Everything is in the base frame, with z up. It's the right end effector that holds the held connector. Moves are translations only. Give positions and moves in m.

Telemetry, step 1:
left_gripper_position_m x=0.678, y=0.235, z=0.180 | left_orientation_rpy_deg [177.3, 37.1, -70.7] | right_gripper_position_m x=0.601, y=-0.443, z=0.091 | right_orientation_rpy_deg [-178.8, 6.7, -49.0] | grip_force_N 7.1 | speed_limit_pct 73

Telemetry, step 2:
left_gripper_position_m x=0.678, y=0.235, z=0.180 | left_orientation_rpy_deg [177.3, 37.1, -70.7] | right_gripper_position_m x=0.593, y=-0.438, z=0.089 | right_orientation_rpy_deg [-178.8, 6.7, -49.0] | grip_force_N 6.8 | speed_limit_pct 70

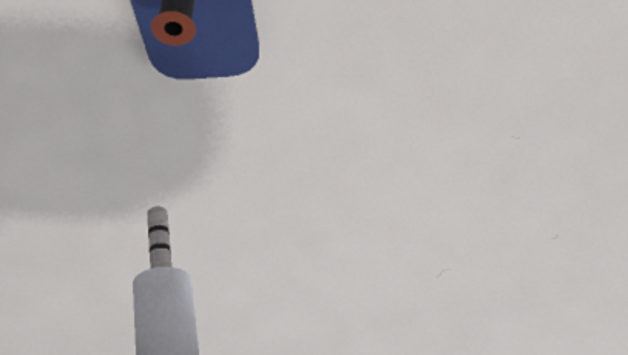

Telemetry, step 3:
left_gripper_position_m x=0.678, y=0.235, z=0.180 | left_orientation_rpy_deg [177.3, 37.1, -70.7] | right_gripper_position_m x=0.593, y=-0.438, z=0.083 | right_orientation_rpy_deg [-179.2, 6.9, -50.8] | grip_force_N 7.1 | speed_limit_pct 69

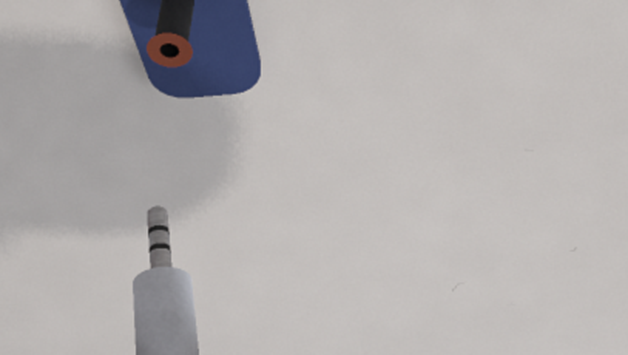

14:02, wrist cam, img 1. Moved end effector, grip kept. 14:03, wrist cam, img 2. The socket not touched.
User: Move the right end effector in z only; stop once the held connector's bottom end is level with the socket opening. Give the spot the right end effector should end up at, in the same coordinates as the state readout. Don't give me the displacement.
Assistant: x=0.593, y=-0.438, z=0.047
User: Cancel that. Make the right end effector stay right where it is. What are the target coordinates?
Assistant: x=0.593, y=-0.438, z=0.083
